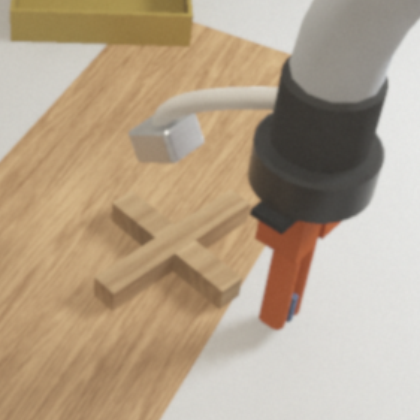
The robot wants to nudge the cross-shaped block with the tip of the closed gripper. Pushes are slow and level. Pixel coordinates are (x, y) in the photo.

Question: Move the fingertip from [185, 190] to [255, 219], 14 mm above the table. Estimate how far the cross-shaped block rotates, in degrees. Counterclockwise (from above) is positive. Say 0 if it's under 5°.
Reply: -28
